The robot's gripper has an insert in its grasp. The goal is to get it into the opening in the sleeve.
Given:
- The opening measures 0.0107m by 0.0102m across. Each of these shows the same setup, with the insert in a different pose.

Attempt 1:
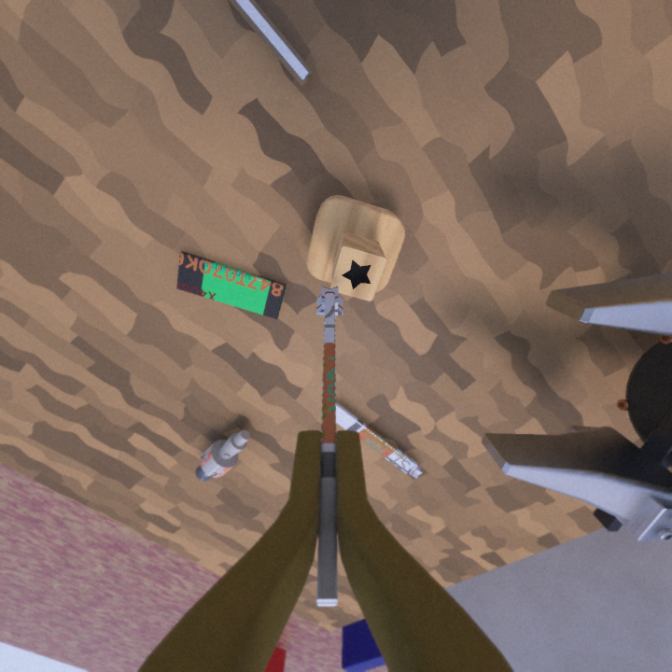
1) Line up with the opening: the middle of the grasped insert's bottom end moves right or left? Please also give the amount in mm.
9.2 mm right
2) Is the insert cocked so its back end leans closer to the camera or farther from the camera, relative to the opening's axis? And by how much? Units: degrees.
17.3° farther
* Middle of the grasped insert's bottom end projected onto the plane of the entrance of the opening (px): (330, 287)

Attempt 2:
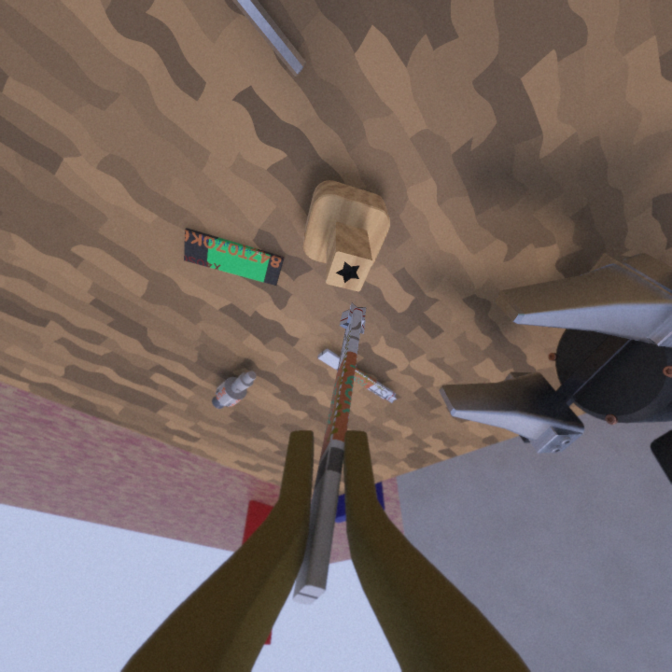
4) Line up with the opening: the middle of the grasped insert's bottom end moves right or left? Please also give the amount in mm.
1.3 mm left
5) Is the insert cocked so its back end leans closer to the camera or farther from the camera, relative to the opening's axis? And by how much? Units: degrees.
7.7° closer
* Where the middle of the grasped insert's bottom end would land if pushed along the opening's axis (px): (351, 267)

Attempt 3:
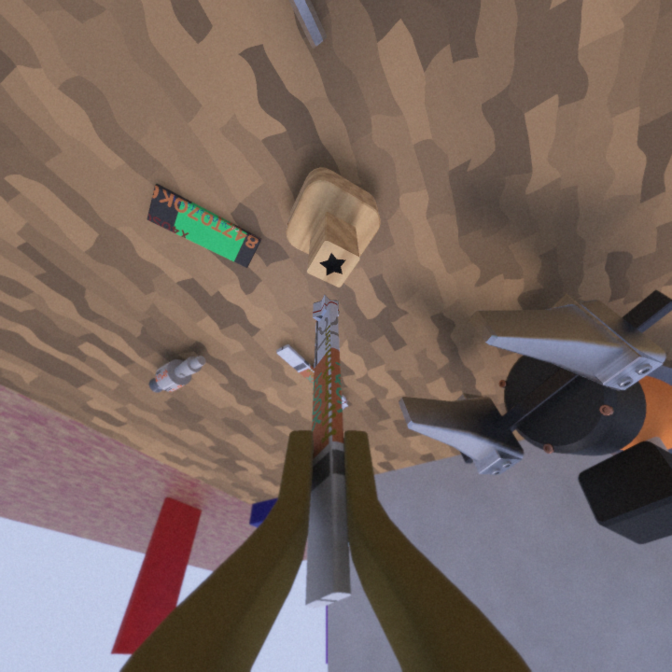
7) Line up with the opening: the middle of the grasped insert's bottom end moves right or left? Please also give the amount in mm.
2.4 mm right
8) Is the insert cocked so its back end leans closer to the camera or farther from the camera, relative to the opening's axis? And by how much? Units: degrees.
2.9° closer
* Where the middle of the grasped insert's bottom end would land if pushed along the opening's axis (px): (326, 266)

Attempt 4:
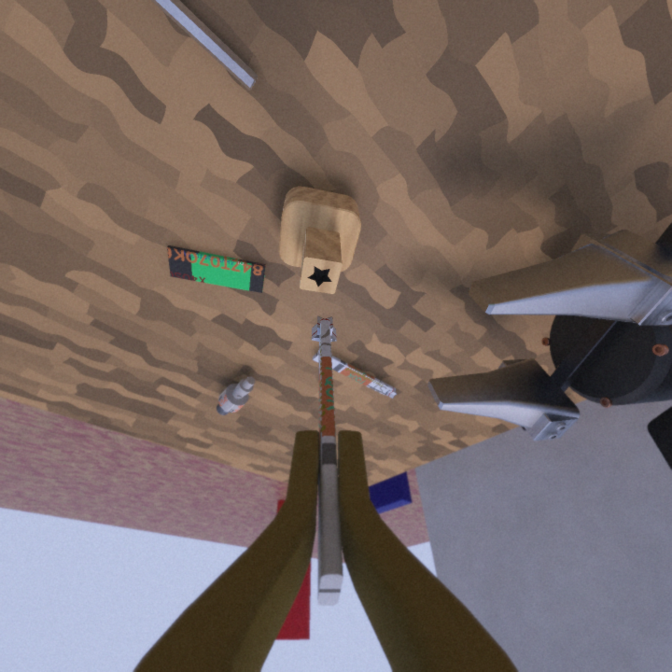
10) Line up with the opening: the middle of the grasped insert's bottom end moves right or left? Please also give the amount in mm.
1.4 mm left
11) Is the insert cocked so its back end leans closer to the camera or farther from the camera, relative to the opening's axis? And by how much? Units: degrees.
13.3° closer
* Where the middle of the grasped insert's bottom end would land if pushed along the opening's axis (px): (323, 276)

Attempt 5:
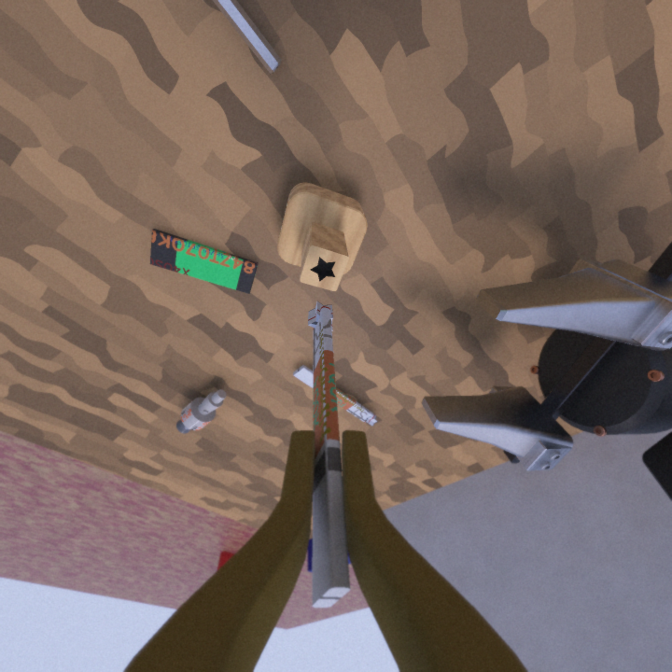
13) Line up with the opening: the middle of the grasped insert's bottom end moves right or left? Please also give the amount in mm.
1.6 mm right
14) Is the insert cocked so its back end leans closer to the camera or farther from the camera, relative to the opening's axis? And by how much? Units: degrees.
0.0°
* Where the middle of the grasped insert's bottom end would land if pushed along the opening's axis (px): (320, 279)

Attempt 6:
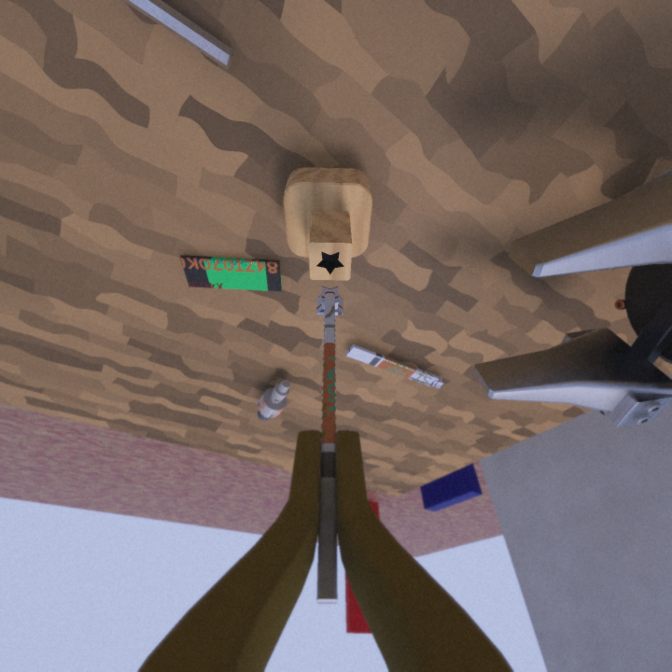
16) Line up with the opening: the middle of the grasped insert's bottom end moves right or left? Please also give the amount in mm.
0.0 mm
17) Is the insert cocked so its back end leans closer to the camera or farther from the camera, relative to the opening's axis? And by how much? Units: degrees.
0.0°
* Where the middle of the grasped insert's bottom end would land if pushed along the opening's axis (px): (330, 262)

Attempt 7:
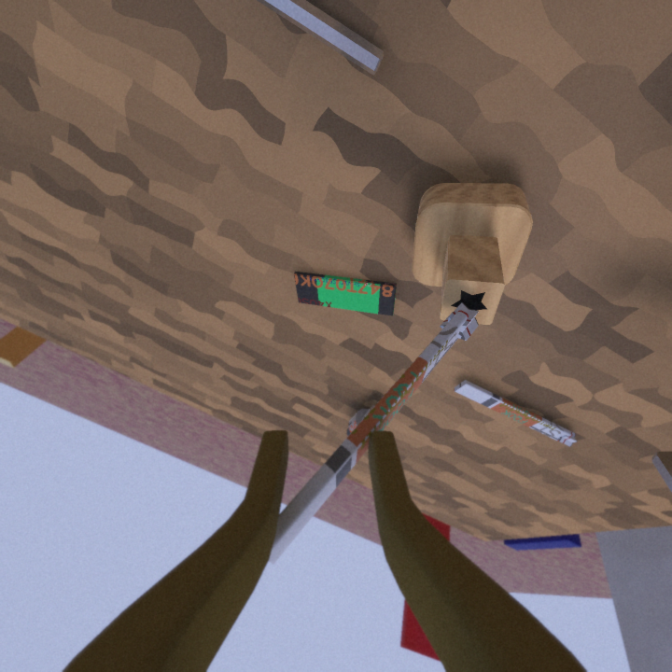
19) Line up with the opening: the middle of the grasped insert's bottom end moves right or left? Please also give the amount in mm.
0.9 mm right
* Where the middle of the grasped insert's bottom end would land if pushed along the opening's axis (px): (466, 306)

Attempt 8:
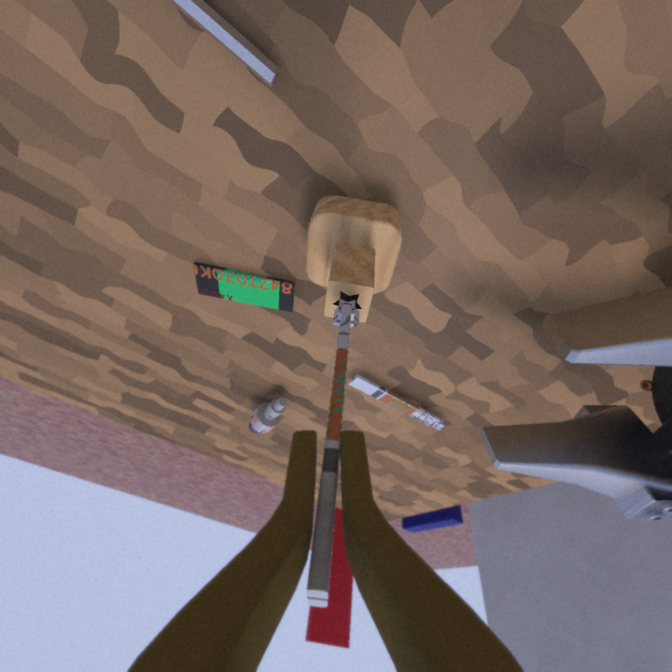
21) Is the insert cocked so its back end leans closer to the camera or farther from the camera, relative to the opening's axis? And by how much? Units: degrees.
4.9° closer
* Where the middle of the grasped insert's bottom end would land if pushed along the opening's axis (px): (347, 301)
